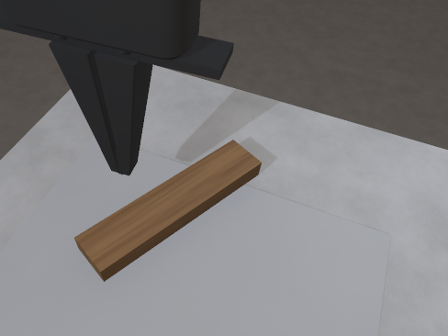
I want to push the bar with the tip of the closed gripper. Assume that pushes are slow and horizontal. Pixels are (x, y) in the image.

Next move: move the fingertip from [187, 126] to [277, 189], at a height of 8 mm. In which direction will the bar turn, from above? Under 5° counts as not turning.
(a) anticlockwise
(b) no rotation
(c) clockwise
c
